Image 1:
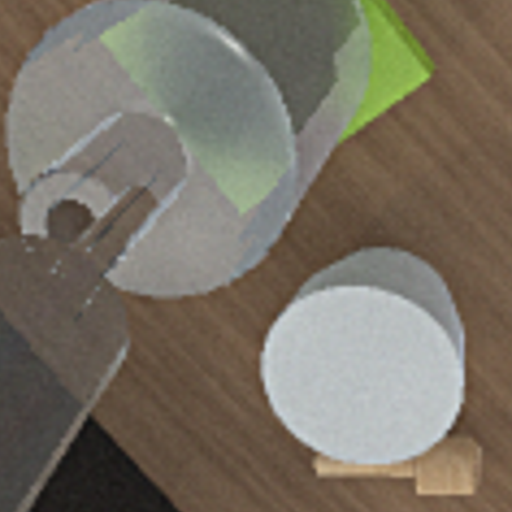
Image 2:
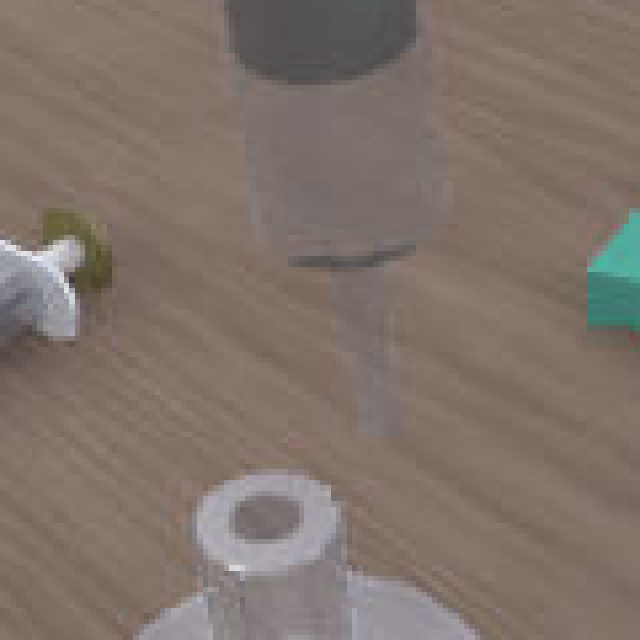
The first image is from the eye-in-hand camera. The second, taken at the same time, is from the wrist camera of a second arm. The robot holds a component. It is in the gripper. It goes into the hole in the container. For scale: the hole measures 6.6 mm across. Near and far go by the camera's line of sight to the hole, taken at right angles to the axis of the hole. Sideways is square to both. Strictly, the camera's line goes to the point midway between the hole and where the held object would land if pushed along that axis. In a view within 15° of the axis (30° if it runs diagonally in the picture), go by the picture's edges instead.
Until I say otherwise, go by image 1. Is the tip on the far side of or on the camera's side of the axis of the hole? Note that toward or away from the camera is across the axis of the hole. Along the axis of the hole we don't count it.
Camera's side
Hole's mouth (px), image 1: (71, 226)
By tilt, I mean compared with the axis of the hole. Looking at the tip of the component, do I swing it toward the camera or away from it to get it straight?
Away
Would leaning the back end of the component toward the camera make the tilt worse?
No
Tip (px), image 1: (139, 201)
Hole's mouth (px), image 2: (265, 517)
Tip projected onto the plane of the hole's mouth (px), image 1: (155, 184)
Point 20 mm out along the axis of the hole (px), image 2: (237, 335)
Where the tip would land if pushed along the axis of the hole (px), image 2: (384, 471)
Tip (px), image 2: (379, 426)
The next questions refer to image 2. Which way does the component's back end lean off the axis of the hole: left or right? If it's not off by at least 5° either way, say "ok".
ok
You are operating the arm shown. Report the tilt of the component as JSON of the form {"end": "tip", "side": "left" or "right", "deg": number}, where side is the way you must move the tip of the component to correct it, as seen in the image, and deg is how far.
{"end": "tip", "side": "left", "deg": 2}
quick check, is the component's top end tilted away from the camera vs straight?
no
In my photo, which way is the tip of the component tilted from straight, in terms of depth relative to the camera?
Away from the camera
